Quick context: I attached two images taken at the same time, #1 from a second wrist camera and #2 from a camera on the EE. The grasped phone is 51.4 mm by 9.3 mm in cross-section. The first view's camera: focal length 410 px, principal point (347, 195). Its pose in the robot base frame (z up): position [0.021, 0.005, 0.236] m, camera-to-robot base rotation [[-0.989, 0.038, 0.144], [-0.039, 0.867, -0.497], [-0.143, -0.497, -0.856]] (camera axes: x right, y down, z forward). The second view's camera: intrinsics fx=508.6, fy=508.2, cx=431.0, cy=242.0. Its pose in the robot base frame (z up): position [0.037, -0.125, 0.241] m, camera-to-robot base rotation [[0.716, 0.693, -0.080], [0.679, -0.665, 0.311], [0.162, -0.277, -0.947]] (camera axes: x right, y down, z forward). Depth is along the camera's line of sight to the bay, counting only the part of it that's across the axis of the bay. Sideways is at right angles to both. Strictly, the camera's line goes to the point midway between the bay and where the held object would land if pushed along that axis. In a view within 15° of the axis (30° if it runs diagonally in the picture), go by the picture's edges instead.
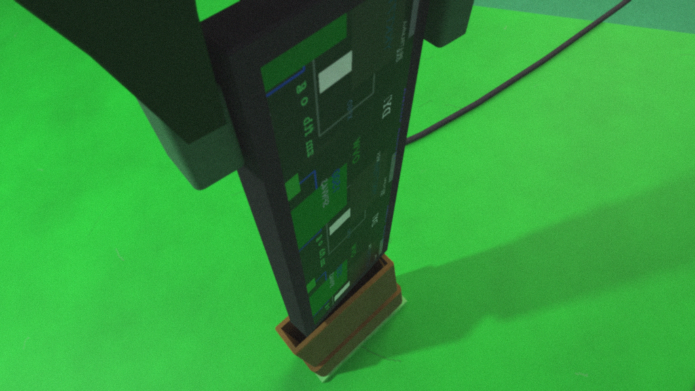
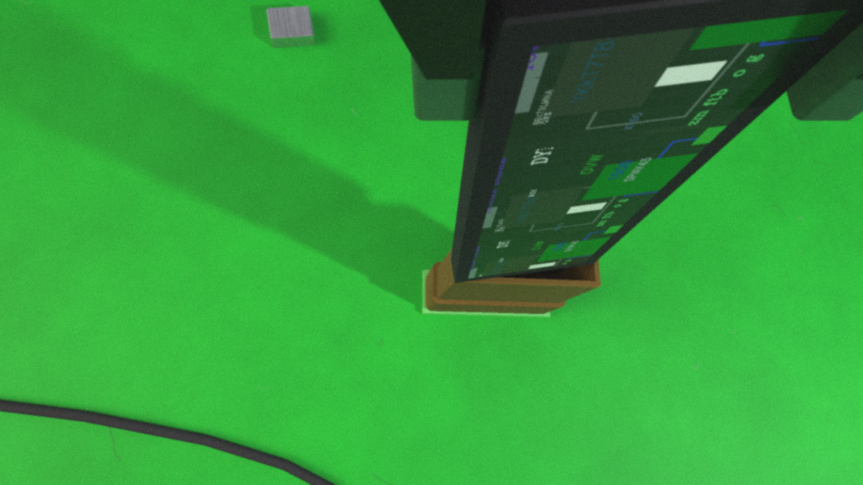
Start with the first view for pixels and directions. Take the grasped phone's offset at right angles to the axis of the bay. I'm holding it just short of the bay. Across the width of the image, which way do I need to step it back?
To the left.

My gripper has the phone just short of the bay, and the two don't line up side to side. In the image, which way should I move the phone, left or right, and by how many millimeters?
Left, 4.4 mm

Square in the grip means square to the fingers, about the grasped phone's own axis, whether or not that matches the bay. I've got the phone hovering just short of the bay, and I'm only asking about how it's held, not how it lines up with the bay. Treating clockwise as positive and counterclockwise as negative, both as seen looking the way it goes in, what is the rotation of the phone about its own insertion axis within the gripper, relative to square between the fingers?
-8.0°

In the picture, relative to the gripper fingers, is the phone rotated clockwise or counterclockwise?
It's rotated counterclockwise.

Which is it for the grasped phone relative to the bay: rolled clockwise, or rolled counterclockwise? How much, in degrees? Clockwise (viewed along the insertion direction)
Counterclockwise, 8.0 degrees

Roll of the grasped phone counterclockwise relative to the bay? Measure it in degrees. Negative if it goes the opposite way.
+8.0

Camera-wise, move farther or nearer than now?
Nearer

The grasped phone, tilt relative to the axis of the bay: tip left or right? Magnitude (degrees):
Left, 9.5 degrees

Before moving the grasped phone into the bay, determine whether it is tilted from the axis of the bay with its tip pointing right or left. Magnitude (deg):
Left, 9.5 degrees

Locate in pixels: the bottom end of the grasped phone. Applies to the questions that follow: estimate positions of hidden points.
(341, 284)

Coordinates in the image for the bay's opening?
(335, 295)

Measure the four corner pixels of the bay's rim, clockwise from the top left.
(280, 328), (371, 247), (388, 263), (295, 347)

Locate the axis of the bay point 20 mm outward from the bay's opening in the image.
(326, 280)

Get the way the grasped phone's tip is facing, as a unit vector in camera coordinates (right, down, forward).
[0.00, 0.57, 0.82]

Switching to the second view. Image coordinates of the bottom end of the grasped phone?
(521, 261)

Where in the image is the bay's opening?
(529, 264)

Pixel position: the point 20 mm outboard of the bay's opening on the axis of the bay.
(549, 251)

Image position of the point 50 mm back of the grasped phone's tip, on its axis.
(552, 212)

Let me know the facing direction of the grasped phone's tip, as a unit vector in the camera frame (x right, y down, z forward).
[0.00, 0.31, 0.95]

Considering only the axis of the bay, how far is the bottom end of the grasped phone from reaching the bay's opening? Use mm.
4.5 mm

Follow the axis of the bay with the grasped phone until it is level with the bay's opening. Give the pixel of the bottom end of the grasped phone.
(517, 264)

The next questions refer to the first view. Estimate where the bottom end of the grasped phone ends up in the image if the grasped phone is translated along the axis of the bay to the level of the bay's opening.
(343, 287)
